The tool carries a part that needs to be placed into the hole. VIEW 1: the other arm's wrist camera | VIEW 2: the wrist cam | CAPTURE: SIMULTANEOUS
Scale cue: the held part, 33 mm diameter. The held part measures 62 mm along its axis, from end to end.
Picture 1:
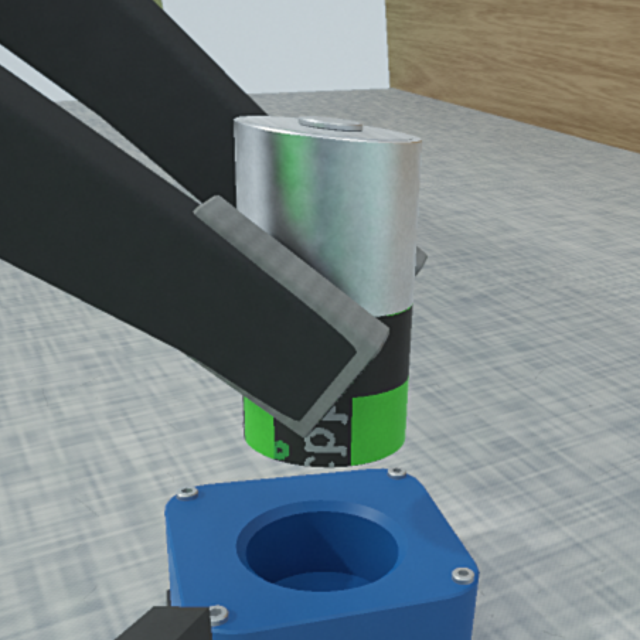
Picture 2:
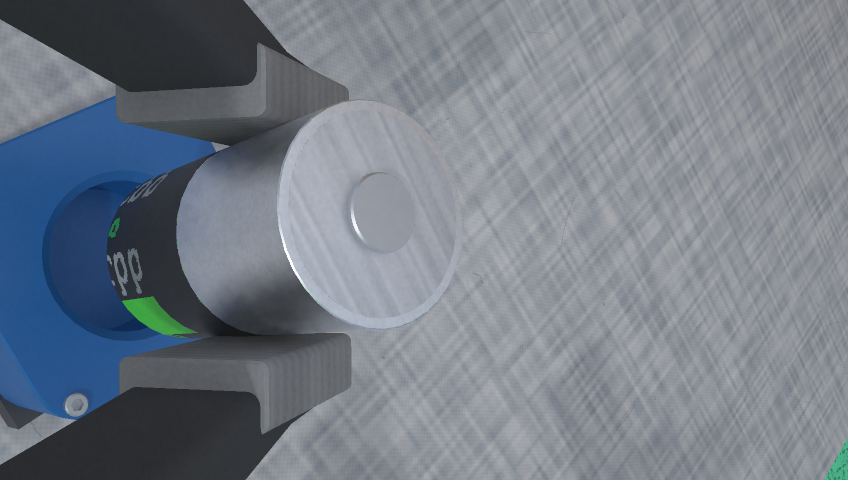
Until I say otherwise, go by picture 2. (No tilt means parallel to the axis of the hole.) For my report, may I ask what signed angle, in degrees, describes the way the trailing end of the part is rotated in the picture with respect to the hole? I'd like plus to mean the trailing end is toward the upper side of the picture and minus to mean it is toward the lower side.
+3°

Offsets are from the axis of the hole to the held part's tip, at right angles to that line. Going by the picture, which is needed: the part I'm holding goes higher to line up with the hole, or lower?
higher

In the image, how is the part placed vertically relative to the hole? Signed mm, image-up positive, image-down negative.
-1.3 mm

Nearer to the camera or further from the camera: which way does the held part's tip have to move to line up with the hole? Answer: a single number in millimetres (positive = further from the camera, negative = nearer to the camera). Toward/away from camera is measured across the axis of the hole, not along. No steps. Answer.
-0.1

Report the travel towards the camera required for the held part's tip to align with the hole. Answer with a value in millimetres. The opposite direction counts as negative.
+0.1

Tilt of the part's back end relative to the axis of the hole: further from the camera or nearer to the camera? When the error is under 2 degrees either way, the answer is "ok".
ok

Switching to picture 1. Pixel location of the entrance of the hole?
(324, 542)

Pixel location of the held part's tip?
(326, 435)

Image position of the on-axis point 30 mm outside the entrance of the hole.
(327, 422)

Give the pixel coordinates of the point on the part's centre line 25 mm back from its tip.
(328, 320)

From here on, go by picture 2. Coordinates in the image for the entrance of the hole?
(131, 255)

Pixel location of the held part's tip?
(189, 254)

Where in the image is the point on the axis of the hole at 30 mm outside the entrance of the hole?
(193, 247)

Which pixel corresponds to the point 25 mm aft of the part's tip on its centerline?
(253, 240)

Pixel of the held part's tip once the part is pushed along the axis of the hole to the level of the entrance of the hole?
(132, 261)

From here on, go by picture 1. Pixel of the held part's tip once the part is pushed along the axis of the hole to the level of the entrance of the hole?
(323, 545)
